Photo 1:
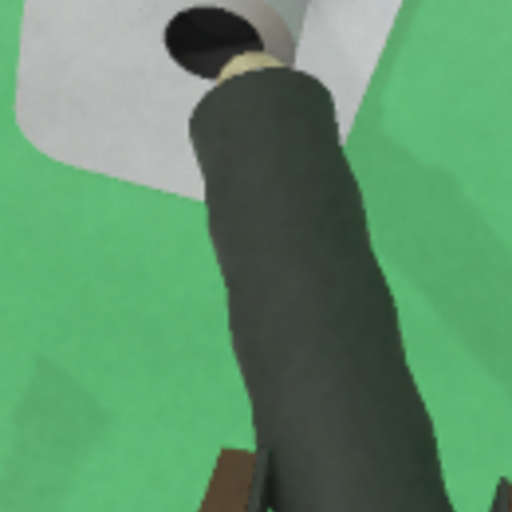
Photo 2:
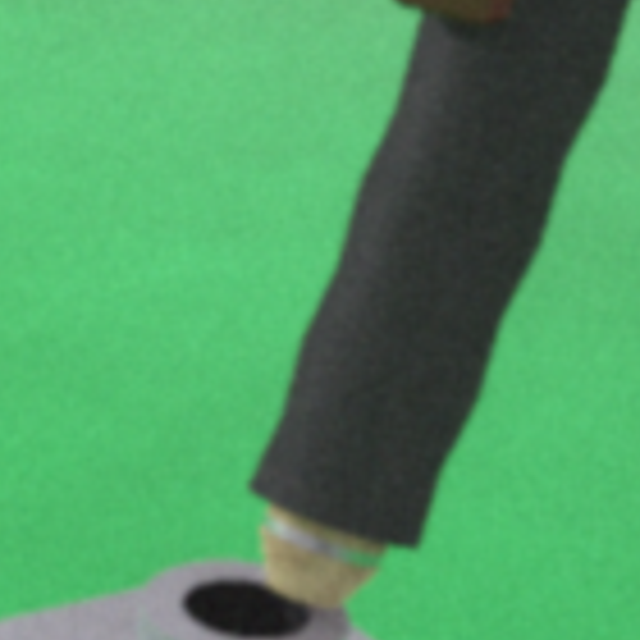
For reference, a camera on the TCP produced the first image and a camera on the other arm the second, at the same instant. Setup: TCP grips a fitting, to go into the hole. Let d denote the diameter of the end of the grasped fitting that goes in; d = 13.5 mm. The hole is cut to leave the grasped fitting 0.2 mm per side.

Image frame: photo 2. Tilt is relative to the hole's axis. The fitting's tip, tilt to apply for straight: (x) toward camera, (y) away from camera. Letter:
y
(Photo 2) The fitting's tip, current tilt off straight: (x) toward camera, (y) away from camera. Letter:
x
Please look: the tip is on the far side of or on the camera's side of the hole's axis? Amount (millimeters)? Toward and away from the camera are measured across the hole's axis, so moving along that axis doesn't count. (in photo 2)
2.4 mm to the far side
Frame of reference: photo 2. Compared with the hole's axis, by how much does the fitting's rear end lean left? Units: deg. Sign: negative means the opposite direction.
-11
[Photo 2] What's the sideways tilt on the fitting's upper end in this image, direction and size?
Right, 11°
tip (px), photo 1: [250, 74]
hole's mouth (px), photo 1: [213, 44]
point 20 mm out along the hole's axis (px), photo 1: [181, 154]
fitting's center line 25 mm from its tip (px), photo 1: [285, 215]
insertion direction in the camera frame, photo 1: [0.10, -0.76, 0.64]
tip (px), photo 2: [302, 594]
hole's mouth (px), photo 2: [245, 608]
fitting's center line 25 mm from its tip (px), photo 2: [388, 372]
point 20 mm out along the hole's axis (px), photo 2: [272, 438]
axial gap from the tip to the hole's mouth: 1.5 mm
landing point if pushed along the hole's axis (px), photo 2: [300, 606]
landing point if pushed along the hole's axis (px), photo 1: [252, 66]
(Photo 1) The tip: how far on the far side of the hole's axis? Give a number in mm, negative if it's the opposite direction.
2.0
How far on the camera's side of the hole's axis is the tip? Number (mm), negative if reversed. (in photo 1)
-2.0
